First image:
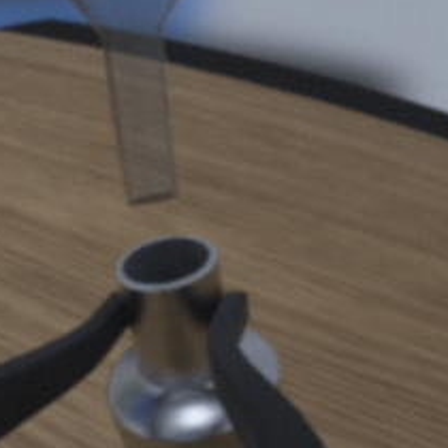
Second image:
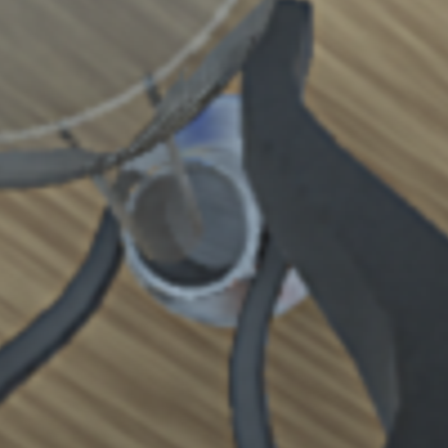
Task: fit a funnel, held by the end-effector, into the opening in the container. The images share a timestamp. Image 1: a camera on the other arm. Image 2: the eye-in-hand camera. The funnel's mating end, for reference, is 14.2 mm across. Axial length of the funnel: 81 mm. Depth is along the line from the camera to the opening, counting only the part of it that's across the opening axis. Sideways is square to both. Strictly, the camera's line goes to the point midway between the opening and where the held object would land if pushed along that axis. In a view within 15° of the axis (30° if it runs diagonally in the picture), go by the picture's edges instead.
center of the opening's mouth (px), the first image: (165, 259)
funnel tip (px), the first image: (153, 200)
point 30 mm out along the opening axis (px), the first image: (143, 132)
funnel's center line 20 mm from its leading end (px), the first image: (140, 111)
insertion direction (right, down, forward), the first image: [0.00, 0.83, 0.56]
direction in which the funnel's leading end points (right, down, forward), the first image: [0.17, 0.98, 0.11]
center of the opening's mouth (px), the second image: (188, 229)
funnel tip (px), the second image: (168, 229)
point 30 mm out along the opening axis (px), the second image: (146, 250)
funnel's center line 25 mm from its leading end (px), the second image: (132, 158)
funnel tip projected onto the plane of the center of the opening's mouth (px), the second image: (186, 220)
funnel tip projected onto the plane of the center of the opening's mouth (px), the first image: (163, 257)
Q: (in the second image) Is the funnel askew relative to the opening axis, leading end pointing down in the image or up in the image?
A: down
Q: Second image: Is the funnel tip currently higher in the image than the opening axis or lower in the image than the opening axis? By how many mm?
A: 1 mm higher
